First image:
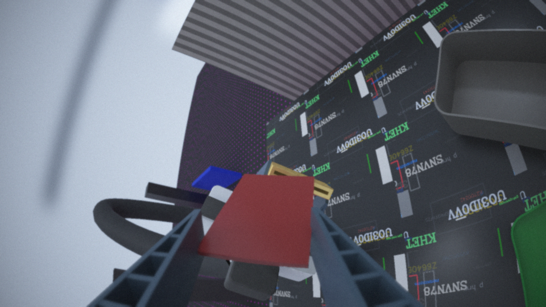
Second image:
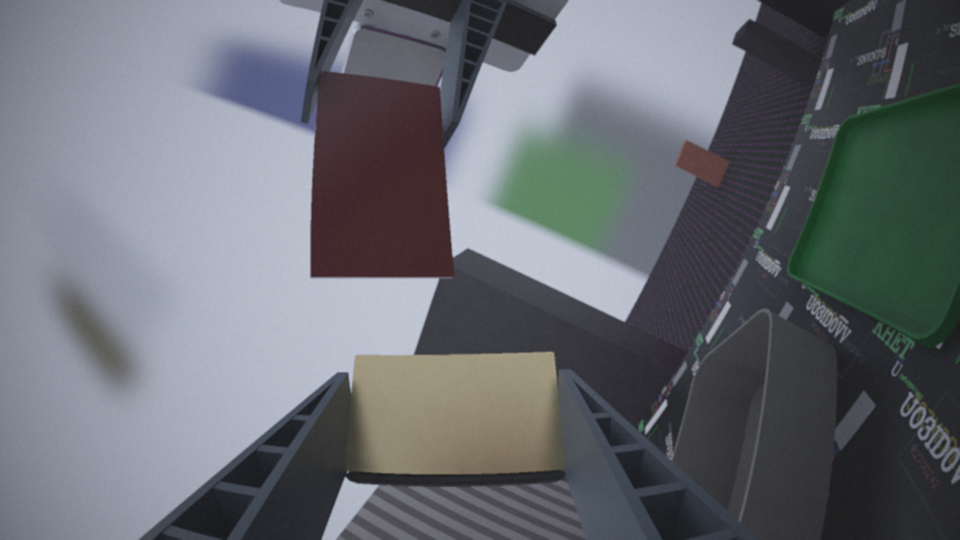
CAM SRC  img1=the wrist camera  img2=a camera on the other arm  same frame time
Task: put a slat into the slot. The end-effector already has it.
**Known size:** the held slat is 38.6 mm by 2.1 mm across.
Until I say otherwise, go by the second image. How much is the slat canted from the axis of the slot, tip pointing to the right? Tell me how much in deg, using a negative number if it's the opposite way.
7

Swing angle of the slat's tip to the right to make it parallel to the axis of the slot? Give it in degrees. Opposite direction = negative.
-7

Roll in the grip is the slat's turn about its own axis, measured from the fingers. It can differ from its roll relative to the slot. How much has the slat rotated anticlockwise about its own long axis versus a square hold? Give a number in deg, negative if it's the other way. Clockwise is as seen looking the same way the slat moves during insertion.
2

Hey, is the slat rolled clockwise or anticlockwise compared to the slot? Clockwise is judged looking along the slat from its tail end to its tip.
Anticlockwise

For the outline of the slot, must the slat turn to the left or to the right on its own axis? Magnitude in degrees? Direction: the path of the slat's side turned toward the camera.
Left, 24 deg

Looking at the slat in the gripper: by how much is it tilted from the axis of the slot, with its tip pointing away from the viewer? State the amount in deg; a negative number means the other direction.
20

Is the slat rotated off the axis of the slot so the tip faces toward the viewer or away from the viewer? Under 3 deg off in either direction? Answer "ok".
Away

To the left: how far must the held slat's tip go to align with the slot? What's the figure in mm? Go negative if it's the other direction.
-17.9

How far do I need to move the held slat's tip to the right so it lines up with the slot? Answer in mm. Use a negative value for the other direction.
17.9

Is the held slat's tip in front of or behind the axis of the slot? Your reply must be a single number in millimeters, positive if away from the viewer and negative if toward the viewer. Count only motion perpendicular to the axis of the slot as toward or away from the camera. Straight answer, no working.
3.5

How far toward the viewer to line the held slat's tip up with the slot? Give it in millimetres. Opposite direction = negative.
3.5
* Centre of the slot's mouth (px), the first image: (301, 183)
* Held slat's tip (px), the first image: (278, 176)
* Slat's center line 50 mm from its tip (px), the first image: (257, 236)
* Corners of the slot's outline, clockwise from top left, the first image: (274, 170), (329, 192), (327, 195), (273, 173)
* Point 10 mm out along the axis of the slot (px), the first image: (304, 186)
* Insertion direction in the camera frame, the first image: [-0.04, -0.06, 1.00]
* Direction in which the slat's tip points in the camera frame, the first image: [0.17, -0.35, 0.92]
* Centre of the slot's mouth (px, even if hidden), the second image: (454, 360)
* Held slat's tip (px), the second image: (384, 277)
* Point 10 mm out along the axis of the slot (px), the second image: (454, 321)
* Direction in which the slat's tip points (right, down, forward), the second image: [0.10, 0.97, -0.21]
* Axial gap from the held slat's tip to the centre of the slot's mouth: 23.1 mm
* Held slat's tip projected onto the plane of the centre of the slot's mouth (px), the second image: (376, 361)
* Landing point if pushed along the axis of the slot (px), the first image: (276, 171)

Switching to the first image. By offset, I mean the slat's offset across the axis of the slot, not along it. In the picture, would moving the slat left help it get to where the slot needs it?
No
